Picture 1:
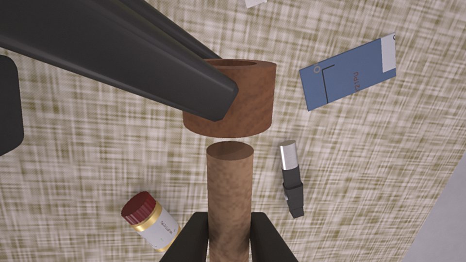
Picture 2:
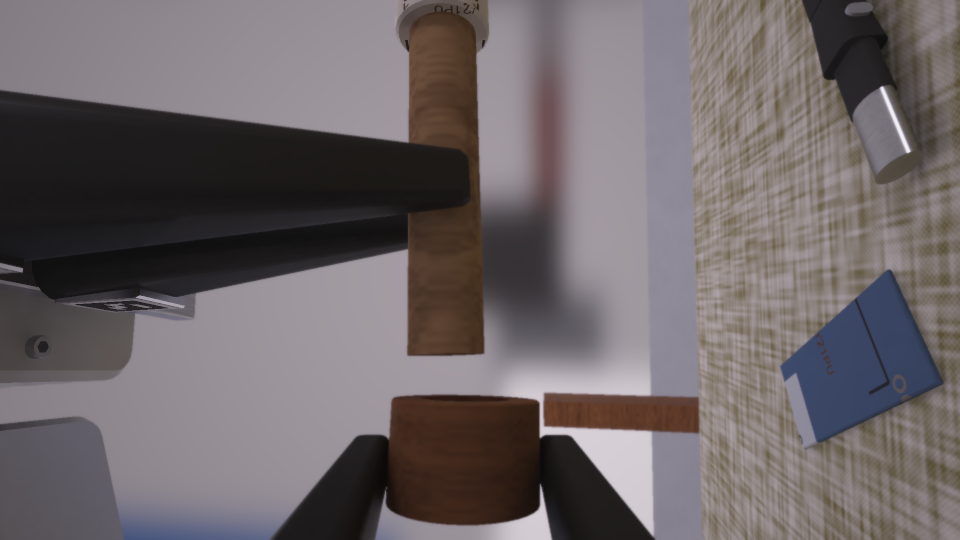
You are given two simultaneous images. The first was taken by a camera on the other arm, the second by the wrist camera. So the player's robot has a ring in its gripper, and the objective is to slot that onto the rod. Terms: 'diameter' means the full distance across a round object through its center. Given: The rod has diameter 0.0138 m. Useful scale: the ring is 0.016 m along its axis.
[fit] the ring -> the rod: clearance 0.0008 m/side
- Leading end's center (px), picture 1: [227, 121]
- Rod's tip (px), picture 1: [230, 149]
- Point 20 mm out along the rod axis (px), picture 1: [230, 79]
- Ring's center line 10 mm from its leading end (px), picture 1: [227, 86]
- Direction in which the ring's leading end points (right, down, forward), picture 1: [-0.02, 0.93, 0.38]
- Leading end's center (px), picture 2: [465, 398]
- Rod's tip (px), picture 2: [446, 354]
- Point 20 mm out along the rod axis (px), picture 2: [447, 474]
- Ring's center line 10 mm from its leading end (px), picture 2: [464, 459]
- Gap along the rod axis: 0.8 cm
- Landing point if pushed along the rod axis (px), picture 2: [465, 354]
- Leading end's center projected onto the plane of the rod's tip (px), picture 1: [227, 145]

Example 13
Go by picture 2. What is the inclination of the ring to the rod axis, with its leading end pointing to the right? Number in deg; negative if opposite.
3

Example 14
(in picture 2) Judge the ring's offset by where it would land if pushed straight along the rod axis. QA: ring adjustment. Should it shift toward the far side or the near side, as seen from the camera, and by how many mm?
Far side, 1 mm
